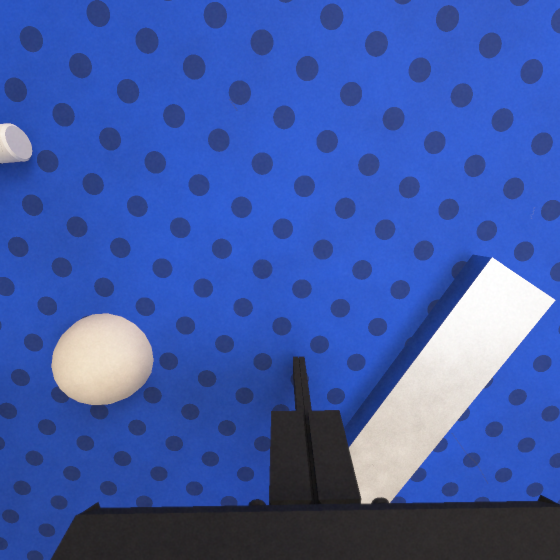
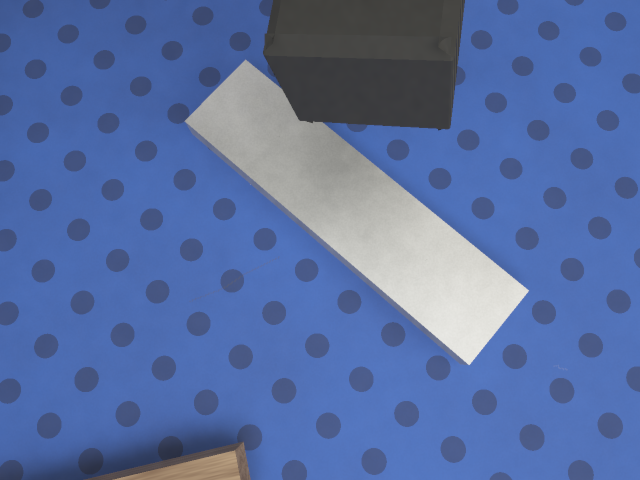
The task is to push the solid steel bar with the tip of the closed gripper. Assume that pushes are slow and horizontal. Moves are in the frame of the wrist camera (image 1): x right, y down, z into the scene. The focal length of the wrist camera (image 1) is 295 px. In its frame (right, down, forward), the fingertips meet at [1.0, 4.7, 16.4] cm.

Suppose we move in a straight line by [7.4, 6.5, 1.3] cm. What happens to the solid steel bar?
It slides, and turns counterclockwise by about 35° (seen from above).
